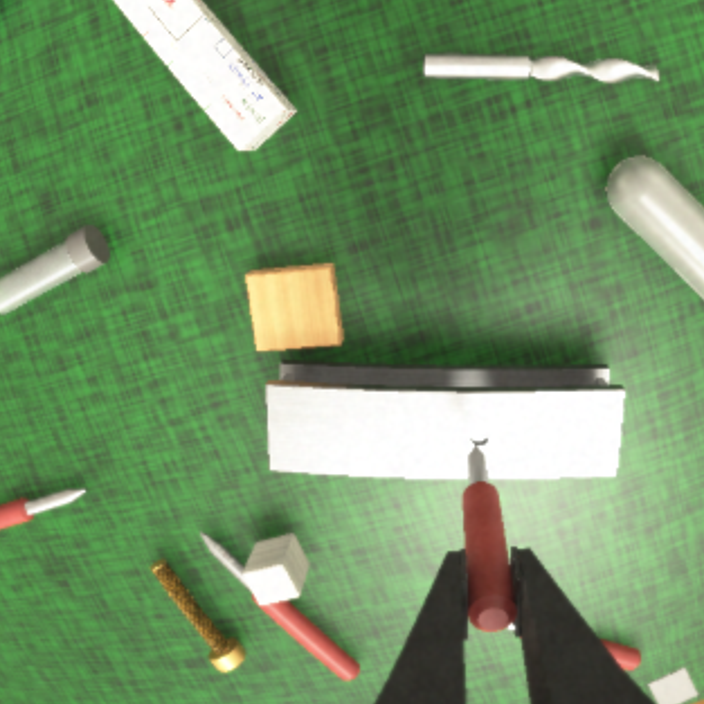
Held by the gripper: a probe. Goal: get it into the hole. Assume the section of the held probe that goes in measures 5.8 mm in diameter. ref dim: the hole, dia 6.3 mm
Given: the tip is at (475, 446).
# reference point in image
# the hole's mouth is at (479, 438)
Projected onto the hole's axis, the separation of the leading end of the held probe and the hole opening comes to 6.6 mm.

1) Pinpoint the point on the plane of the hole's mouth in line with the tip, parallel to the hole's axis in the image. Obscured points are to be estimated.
(474, 438)
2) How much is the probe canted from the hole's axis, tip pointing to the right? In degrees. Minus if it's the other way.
0
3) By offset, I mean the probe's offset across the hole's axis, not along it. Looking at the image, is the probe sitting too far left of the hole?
Yes
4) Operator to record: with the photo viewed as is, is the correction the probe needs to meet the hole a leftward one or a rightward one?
Rightward
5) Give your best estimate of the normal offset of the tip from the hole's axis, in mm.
1.8
